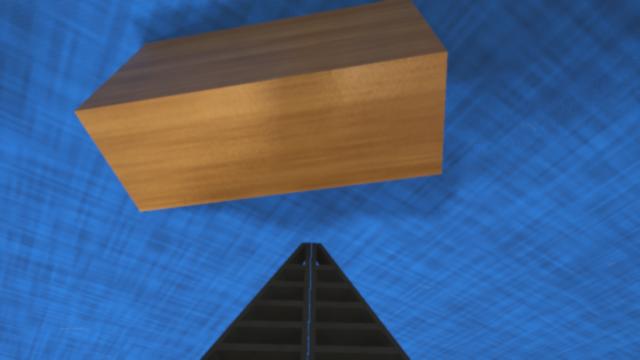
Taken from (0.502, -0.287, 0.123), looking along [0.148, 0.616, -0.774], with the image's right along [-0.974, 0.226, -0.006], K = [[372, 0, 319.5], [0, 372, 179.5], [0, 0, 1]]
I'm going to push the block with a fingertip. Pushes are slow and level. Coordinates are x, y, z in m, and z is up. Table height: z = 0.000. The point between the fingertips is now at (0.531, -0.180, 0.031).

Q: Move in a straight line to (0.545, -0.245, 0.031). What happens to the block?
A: It slides, and turns clockwise by about 30° (seen from above).

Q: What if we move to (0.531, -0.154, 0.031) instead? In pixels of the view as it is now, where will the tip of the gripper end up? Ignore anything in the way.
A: (324, 290)

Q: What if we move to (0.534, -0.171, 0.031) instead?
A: (307, 266)

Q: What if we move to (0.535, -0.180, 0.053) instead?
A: (298, 303)

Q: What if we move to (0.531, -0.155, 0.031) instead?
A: (325, 288)
